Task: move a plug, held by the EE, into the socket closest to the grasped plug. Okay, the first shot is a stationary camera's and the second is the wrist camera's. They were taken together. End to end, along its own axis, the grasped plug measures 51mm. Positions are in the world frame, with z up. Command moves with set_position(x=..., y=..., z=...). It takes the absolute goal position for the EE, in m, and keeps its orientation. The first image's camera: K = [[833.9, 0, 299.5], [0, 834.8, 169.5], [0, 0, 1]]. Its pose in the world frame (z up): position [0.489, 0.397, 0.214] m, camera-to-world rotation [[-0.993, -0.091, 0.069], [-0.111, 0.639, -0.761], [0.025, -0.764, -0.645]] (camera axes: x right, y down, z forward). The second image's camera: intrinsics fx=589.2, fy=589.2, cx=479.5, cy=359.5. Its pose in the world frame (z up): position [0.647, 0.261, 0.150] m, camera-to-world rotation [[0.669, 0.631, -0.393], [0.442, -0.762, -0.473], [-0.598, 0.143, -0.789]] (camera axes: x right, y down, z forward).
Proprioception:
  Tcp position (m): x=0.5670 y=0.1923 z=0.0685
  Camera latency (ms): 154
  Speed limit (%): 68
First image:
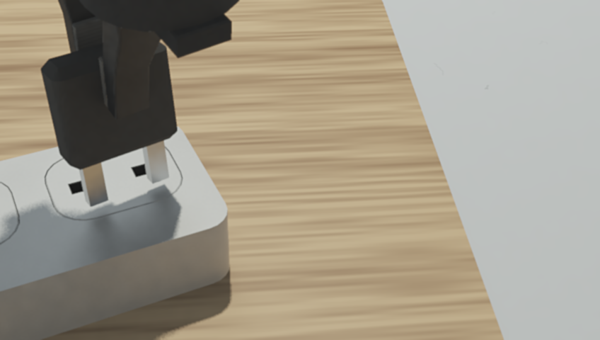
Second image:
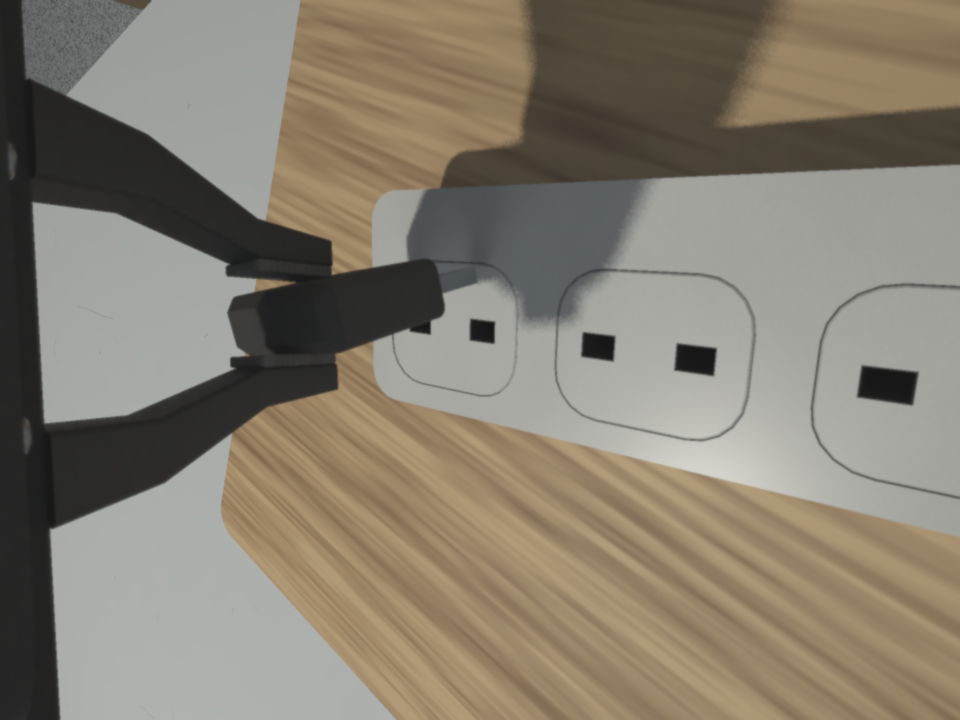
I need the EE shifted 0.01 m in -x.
set_position(x=0.5570, y=0.1923, z=0.0685)
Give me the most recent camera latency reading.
154 ms
